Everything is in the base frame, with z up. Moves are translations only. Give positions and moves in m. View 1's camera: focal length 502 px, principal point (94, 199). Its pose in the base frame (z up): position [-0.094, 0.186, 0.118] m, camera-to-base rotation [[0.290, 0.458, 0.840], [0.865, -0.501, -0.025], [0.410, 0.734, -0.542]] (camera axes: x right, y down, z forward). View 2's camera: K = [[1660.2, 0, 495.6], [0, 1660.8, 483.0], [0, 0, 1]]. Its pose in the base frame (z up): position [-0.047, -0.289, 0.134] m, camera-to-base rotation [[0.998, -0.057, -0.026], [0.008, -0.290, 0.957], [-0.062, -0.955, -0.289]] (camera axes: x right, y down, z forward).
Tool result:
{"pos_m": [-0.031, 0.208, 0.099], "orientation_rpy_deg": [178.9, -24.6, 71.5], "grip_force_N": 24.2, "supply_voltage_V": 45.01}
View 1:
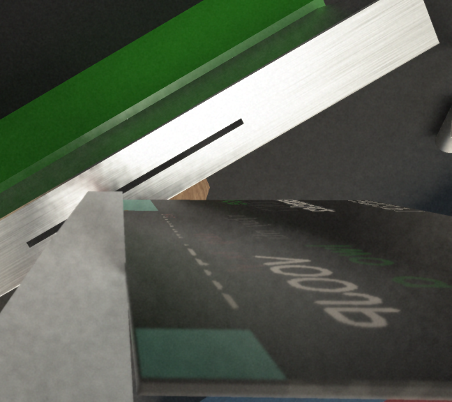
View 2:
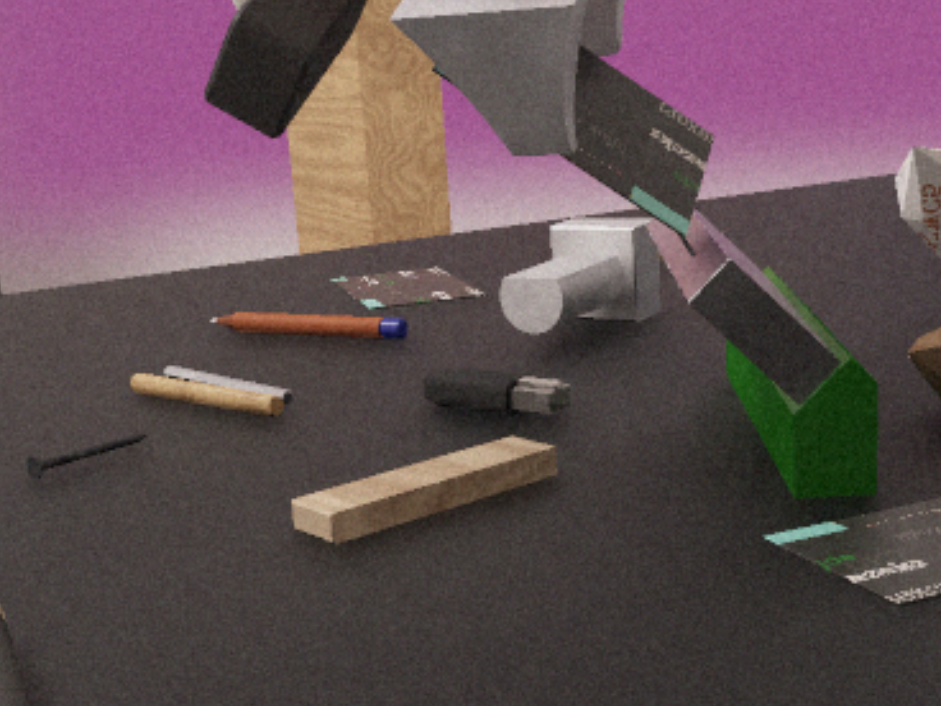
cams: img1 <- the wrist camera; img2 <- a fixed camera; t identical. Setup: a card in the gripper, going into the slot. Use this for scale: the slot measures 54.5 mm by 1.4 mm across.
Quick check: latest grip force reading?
24.2 N
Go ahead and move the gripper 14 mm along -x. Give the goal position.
[-0.045, 0.208, 0.099]
